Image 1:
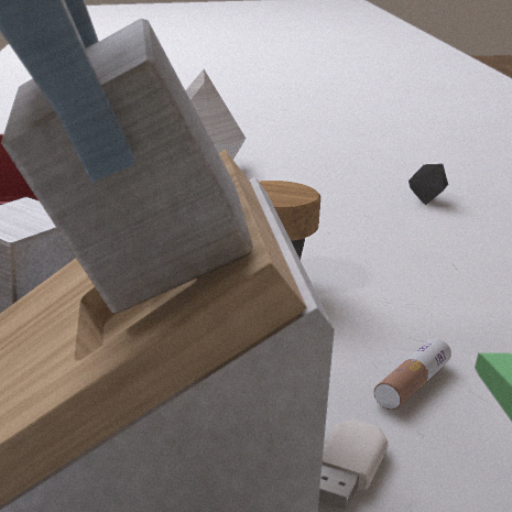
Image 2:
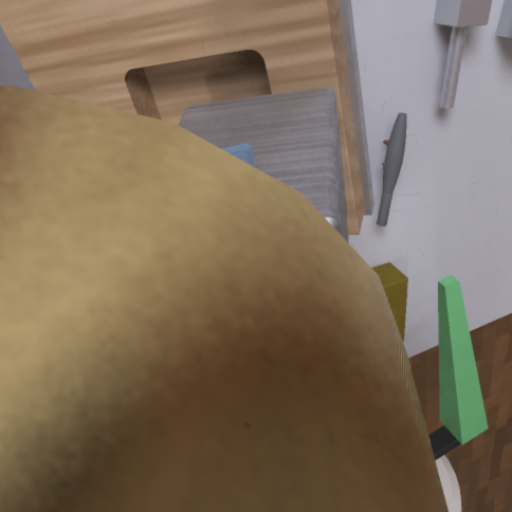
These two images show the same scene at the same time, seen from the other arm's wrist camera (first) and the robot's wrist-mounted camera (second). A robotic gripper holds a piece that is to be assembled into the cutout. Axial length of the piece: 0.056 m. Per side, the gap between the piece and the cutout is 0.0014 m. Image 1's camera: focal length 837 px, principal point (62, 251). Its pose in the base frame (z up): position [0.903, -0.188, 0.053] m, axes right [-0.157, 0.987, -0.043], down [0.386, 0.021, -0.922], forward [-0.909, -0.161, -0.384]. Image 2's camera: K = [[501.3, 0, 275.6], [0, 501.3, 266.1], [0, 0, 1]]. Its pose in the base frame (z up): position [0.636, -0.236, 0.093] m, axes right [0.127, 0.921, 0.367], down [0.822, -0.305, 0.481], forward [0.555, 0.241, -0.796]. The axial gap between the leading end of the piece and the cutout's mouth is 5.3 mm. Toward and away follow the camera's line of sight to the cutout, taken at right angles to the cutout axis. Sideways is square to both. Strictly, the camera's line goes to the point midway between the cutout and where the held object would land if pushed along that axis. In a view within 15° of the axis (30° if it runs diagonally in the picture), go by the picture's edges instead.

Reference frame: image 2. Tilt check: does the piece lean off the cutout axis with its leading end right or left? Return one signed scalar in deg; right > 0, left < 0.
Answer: -11.1
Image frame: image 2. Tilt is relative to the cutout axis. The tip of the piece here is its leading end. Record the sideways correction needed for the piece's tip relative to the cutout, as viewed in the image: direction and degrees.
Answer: Right, 11.1°
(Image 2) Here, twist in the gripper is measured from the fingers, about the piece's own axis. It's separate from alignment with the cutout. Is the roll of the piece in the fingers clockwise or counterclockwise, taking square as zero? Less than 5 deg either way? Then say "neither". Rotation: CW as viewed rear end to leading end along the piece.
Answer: neither
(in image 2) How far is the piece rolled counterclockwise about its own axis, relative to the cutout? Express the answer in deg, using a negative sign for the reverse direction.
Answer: -3.3
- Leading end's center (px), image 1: (177, 248)
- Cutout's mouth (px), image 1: (134, 288)
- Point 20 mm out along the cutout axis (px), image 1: (91, 237)
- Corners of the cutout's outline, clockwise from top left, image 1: (80, 296), (189, 219), (201, 277), (73, 365)
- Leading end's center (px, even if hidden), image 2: (270, 161)
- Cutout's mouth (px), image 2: (210, 134)
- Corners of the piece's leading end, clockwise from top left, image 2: (188, 108), (330, 88), (342, 208), (222, 220)
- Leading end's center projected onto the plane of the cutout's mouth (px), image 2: (275, 153)
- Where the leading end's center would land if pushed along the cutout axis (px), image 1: (189, 262)
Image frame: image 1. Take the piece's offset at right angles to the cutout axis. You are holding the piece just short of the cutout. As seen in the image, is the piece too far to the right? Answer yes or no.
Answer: Yes
